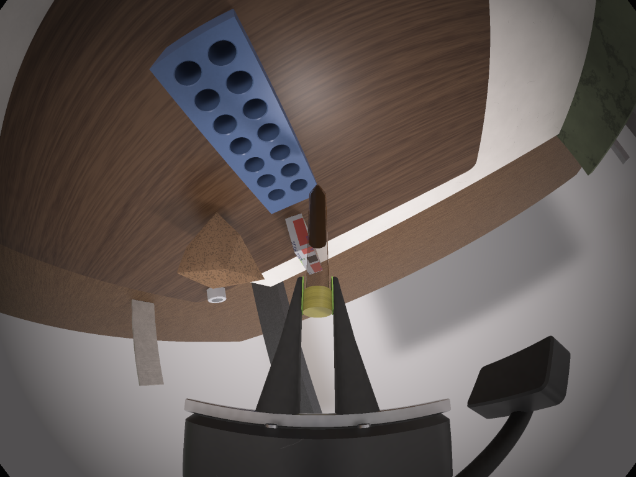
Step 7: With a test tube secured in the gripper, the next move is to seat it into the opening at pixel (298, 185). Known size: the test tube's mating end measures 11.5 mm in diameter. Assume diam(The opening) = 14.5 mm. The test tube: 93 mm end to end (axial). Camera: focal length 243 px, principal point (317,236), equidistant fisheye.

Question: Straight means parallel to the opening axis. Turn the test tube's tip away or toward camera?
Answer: toward

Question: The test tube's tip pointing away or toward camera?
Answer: away

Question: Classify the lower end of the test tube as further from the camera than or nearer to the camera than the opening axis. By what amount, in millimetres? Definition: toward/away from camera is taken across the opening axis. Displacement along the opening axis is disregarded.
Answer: 20.8 mm nearer

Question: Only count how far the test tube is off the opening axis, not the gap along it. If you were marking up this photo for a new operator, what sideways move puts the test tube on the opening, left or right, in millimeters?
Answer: Left, 13.3 mm

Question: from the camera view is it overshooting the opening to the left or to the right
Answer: to the right

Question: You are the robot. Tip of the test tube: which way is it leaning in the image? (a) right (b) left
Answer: a
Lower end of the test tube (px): (317,186)
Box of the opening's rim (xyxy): [290, 179, 307, 191]
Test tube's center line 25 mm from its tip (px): (317,210)
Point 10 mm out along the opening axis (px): (301,194)
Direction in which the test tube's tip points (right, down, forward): [0.00, -0.77, 0.64]
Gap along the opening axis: 23.9 mm
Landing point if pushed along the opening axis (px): (308,163)
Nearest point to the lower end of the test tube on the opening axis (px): (306,207)
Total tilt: 20°
